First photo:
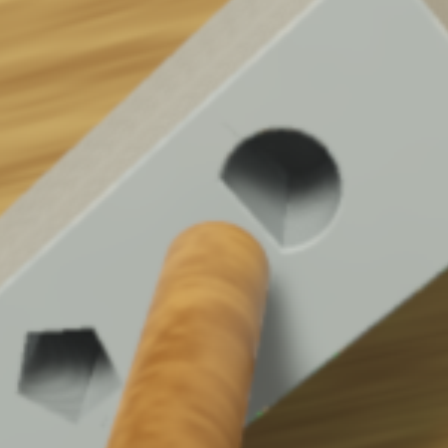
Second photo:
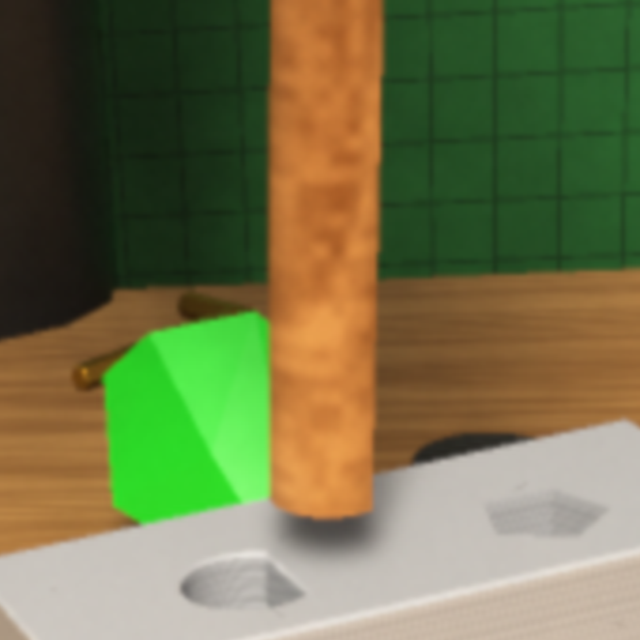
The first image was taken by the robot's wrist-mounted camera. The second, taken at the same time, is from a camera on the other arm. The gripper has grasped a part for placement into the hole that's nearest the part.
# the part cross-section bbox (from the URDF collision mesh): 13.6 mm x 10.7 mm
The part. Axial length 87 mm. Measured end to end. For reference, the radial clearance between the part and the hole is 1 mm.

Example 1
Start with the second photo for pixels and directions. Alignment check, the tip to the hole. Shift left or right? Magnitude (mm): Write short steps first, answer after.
Tip at (327, 496), hole at (247, 580)
Gap along the axis ≈ 8.0 mm
Pushed straight in, it lands at (329, 559)
Its miss has a component of 83.6 px right
Scale that way ≈ 8.64 px/mm
Offset = 83.6 / 8.64 = 9.7 mm
Answer: Left, 9.7 mm

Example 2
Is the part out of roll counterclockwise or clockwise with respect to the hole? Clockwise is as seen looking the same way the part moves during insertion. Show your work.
Across its tip, its midline runs from (282, 499) to (373, 492)
Matched to the hole, that would run from (285, 503) to (369, 489)
So it's rolled about 12° clockwise
Answer: Clockwise

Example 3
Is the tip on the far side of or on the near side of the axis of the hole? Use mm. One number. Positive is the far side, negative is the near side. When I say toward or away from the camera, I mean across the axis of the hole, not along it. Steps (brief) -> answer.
The second photo: tip at (327, 496), hole at (247, 580)
The first photo: tip at (216, 272), hole at (280, 191)
Let g be the gap along the axis, d the offset away from the second photo's camera, and s the offset to the right in the second photo
s ≈ 9.7 mm
In the second photo it looks 9.3 mm out along the axis: 0.91 g + 0.41 d - 0.01 s = 9.3
In the first photo it looks 10.5 mm out along the axis: 0.32 g + 0.87 d + 0.38 s = 10.5
Solving: g = 8.1 mm, d = 4.8 mm
Answer: 4.8

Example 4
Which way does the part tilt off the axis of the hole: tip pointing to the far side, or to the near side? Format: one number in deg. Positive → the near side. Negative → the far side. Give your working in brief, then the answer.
Tip at (327, 496)
50 mm back along its center line: (333, 60)
If it were straight, that would be at (314, 65)
The difference has a component of 3.5 px to the far side
At about 2.29 px/mm, that's 3.5 / 2.29 = 1.5 mm
Its tail end leans asin(1.5 / 50) = 2° that way, so its tip points to the near side
Answer: 2

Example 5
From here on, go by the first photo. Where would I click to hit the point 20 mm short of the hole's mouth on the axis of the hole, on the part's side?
(274, 247)

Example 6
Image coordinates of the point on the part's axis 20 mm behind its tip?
(199, 342)

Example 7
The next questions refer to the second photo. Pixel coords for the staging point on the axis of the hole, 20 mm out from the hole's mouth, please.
(239, 419)

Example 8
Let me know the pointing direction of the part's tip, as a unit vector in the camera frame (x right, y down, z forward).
[0.05, 0.90, 0.44]

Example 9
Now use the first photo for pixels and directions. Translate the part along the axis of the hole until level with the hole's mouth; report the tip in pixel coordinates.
(220, 249)

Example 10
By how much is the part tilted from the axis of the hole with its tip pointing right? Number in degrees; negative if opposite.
1

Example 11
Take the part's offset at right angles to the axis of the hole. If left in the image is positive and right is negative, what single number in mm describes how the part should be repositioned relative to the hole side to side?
-6.4 mm
